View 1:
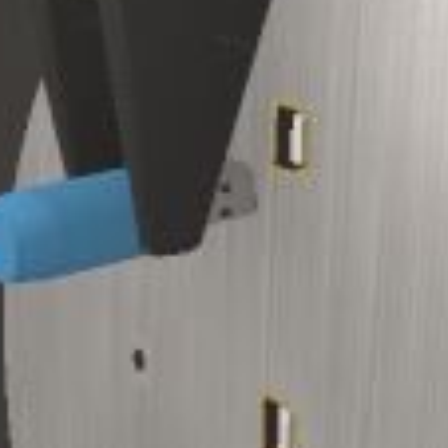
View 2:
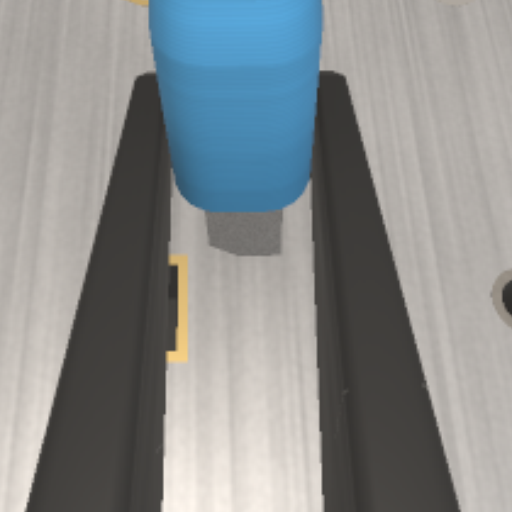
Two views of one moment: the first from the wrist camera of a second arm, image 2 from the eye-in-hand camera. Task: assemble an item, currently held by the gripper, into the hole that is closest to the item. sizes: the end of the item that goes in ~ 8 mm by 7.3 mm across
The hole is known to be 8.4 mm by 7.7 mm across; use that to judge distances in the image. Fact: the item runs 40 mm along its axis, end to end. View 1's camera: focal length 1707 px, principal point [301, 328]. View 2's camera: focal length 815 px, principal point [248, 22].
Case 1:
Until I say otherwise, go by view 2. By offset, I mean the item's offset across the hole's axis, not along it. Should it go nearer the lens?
Yes
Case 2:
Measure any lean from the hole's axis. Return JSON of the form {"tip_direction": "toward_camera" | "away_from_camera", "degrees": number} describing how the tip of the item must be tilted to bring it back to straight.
{"tip_direction": "away_from_camera", "degrees": 5}
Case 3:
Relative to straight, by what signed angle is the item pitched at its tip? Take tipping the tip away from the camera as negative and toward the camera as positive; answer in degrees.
+5°
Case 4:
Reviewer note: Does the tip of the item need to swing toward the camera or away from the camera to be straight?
The tip needs to swing 5° away from the camera.
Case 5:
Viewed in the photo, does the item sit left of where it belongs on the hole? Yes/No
No
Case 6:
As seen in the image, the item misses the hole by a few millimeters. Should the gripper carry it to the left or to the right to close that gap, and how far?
To the left, 10.0 mm
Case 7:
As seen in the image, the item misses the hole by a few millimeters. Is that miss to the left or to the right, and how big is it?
To the right, 10.0 mm
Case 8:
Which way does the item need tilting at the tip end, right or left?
Left
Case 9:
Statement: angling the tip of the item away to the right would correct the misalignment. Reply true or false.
false
